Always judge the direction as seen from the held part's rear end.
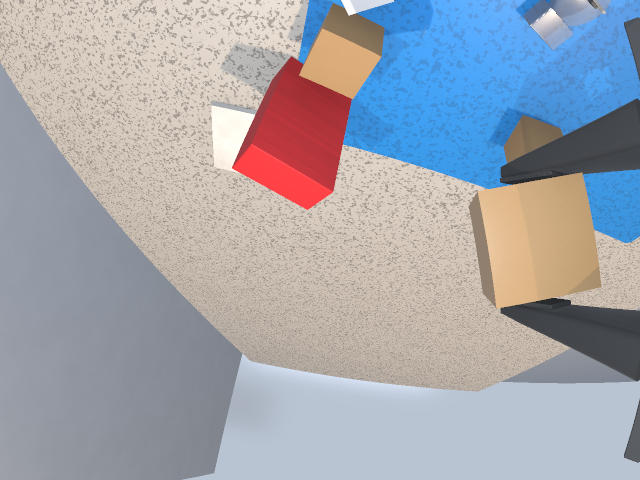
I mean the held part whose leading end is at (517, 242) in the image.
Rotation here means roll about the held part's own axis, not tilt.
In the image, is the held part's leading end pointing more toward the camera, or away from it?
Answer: away
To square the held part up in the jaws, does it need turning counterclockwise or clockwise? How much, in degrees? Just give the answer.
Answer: 9.9° clockwise
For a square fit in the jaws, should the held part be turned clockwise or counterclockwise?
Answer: clockwise
